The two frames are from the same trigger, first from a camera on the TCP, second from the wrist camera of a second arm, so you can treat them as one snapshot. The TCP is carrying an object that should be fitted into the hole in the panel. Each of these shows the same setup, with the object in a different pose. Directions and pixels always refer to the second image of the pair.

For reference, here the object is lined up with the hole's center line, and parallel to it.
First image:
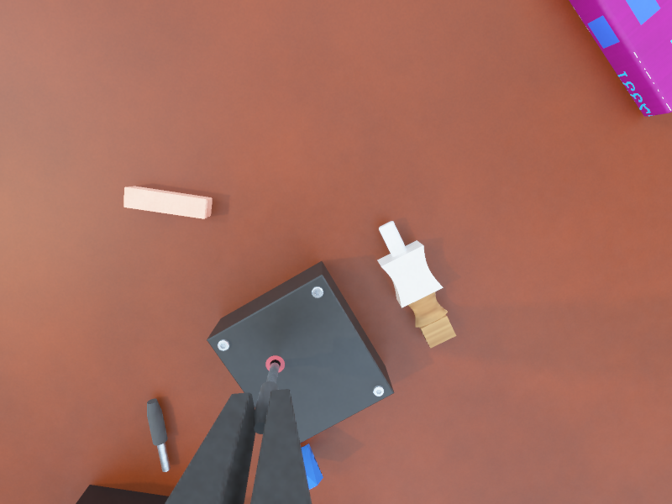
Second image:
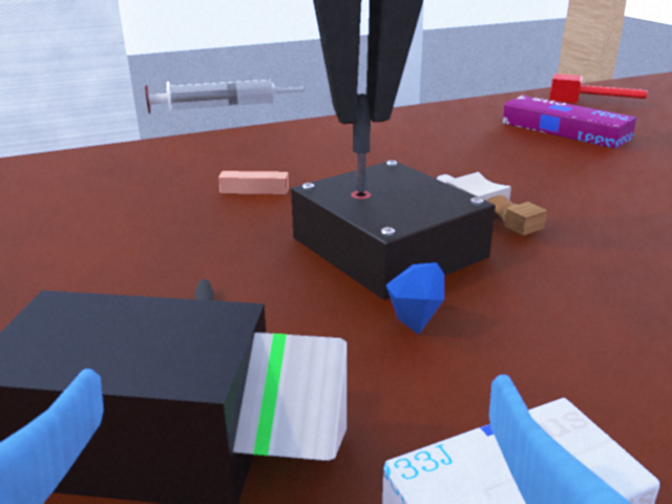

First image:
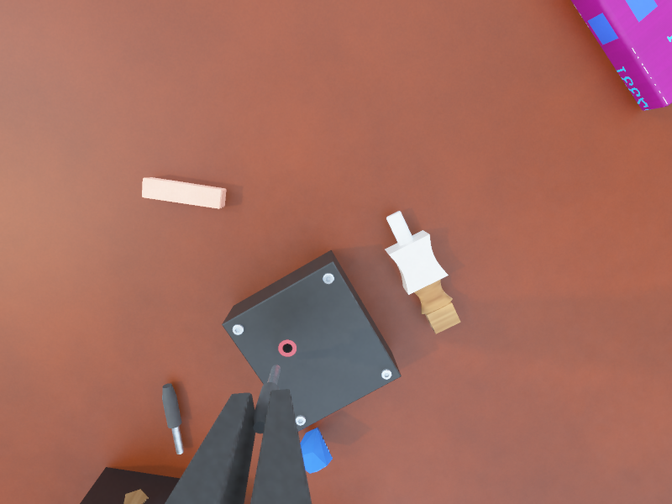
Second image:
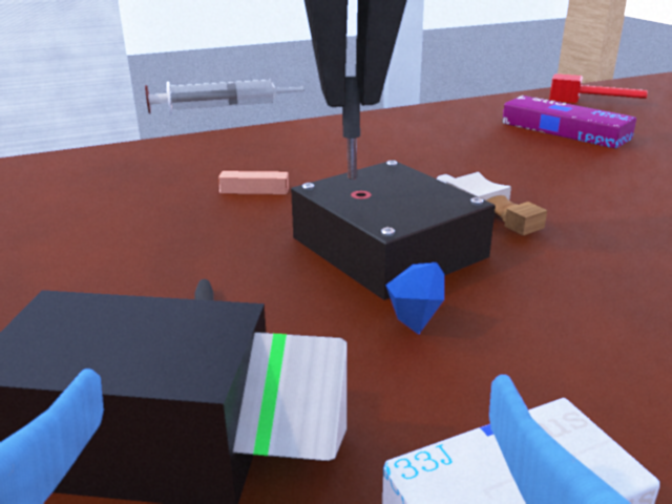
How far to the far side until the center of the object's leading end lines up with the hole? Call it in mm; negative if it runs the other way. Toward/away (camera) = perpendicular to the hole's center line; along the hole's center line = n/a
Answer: +5.2
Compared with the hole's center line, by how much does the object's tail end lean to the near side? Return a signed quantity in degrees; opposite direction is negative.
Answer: -1.9
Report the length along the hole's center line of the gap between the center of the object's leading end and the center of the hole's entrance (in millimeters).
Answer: 9.5

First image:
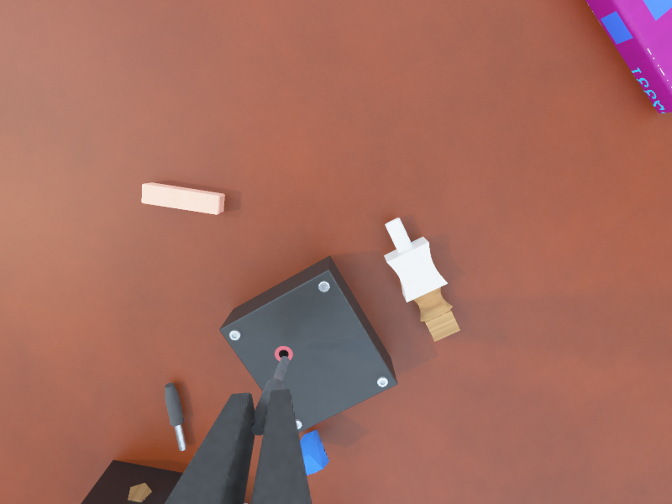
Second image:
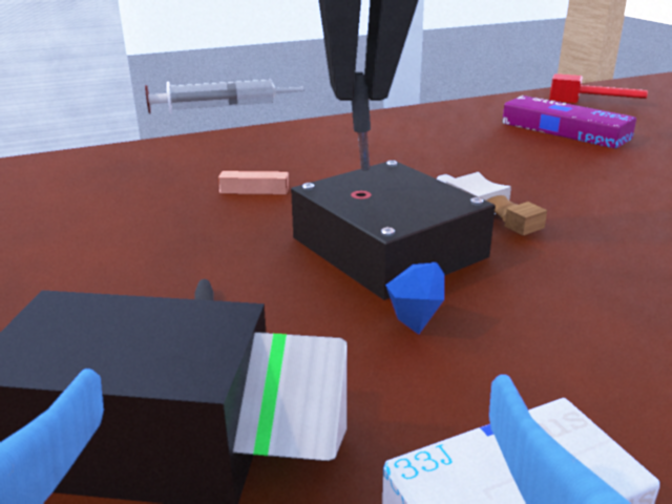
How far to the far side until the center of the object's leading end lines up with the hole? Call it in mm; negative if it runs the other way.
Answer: -3.5
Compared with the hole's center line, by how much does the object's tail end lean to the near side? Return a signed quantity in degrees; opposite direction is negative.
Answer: +4.7
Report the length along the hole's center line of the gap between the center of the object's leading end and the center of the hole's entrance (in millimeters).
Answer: 10.2

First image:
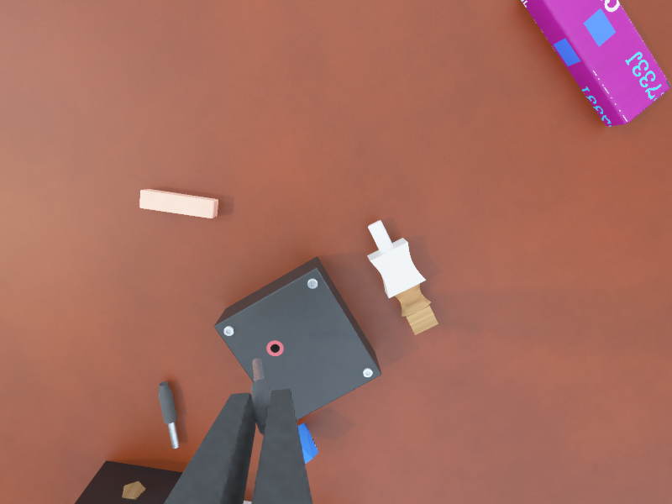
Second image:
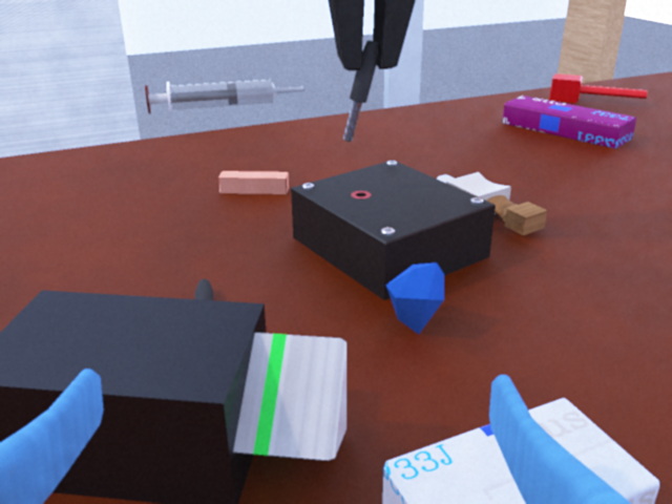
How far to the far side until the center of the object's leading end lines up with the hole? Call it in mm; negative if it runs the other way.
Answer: -4.6
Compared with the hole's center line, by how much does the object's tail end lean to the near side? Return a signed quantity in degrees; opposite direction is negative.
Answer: +3.7
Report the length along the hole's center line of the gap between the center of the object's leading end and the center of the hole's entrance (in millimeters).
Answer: 22.5
